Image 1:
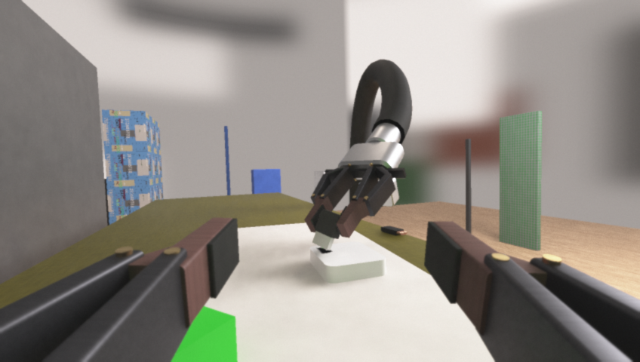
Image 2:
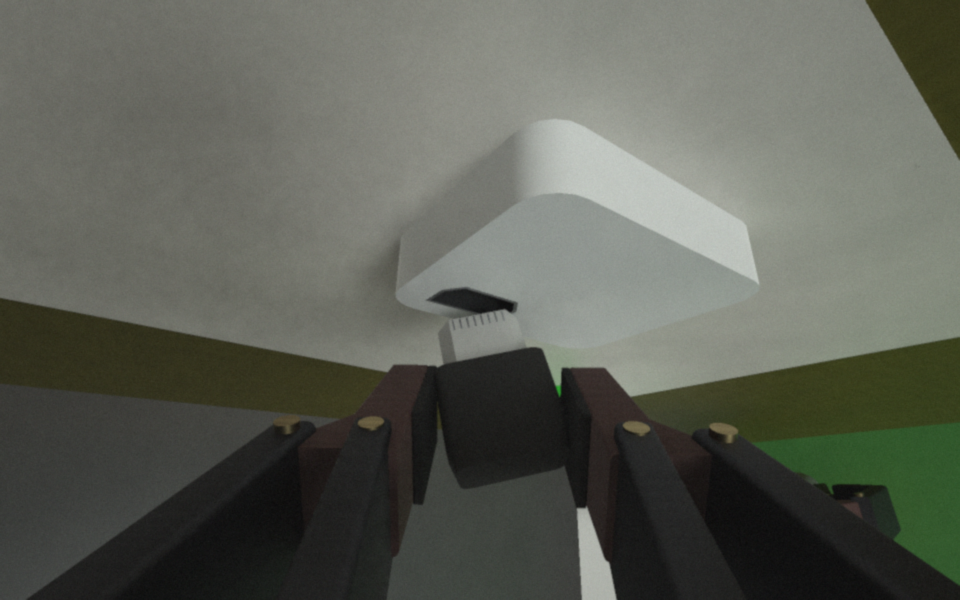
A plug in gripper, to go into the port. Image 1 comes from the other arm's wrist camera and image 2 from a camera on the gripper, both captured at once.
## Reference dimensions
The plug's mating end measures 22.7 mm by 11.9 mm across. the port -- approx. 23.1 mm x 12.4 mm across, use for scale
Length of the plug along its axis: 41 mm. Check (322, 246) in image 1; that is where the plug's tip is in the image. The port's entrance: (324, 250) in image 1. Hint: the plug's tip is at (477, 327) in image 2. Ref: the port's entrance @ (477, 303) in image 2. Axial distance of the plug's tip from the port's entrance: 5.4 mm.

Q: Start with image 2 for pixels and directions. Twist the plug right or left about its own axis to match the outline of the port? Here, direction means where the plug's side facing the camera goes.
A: right

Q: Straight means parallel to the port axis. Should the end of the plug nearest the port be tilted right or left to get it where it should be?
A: right

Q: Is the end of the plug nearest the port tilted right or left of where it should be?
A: left

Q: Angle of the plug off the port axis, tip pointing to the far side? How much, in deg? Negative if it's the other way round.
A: 18.3

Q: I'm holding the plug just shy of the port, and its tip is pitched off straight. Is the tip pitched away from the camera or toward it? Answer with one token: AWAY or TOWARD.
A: AWAY

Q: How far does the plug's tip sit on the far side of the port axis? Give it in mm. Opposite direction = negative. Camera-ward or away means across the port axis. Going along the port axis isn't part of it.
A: 4.8

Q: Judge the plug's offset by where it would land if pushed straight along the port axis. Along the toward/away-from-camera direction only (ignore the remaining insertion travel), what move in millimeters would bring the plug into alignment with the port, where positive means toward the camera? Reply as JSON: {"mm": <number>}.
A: {"mm": 4.8}
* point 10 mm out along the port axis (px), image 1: (324, 241)
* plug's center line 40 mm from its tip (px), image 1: (333, 213)
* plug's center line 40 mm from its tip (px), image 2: (512, 462)
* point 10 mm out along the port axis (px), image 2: (476, 337)
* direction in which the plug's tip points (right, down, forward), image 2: [-0.20, -0.74, 0.65]
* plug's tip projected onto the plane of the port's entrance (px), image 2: (478, 309)
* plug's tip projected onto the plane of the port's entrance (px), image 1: (322, 251)

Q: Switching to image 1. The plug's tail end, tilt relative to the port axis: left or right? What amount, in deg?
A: right, 21.2°

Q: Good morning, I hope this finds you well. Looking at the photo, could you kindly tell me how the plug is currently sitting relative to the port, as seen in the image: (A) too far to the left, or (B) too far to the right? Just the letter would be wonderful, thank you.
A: A

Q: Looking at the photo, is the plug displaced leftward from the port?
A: Yes
